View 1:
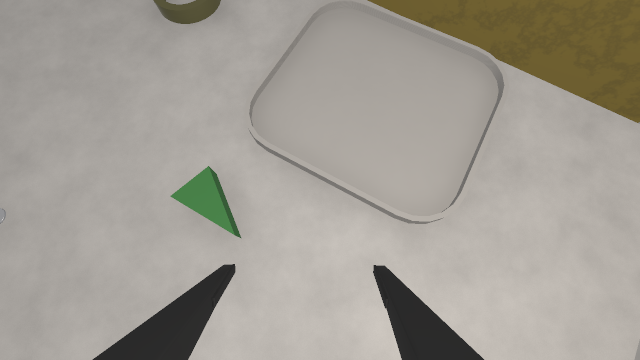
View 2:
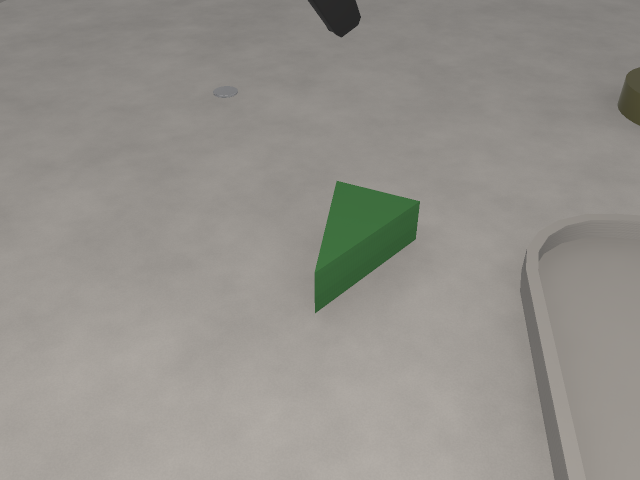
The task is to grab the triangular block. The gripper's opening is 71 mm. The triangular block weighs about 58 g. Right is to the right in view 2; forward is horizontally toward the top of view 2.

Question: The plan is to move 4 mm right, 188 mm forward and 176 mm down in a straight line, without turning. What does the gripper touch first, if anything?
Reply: The triangular block
